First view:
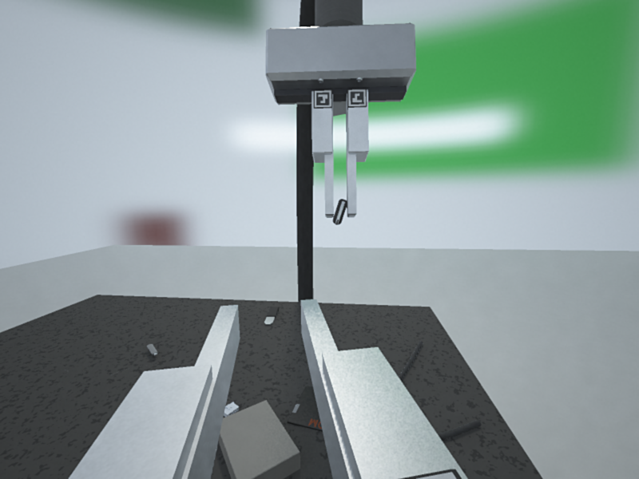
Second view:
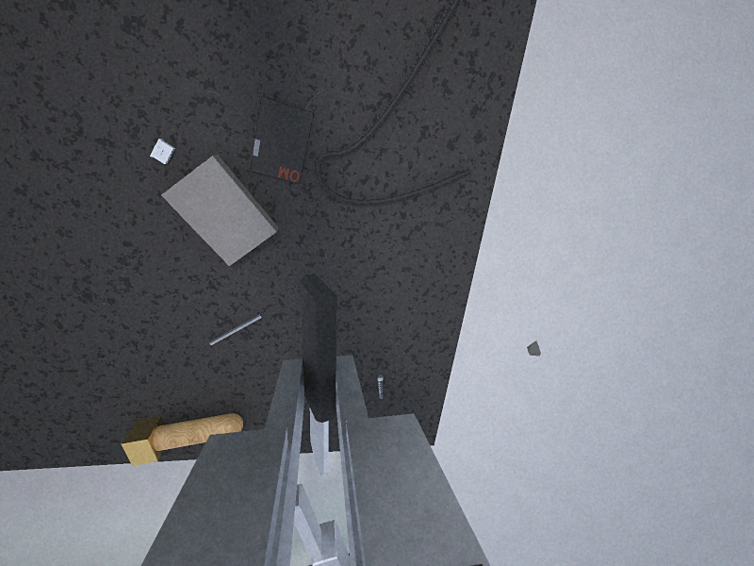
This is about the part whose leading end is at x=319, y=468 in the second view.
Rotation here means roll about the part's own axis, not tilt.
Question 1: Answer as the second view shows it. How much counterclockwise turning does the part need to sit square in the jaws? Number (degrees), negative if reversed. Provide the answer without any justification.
-18

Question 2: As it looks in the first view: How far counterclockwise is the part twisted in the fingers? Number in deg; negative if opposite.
-18
